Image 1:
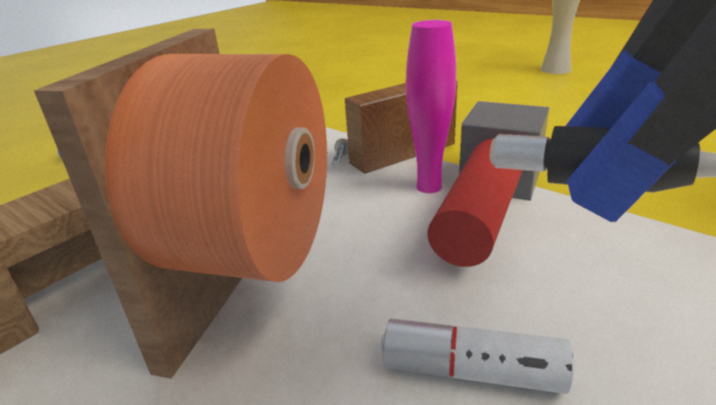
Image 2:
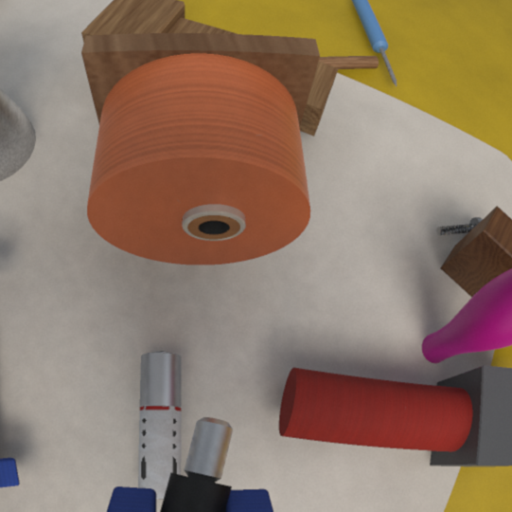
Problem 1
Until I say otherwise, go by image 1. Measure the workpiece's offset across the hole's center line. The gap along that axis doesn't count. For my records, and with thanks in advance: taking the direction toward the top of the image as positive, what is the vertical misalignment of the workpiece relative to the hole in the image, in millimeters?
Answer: +4.7 mm
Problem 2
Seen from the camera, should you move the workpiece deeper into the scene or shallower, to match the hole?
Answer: Deeper
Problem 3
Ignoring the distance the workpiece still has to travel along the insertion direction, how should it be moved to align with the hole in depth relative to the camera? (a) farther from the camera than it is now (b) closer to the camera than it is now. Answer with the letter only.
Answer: a
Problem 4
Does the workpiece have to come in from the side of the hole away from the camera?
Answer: No
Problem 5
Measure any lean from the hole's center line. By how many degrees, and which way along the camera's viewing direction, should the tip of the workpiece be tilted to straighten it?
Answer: 14° toward the camera
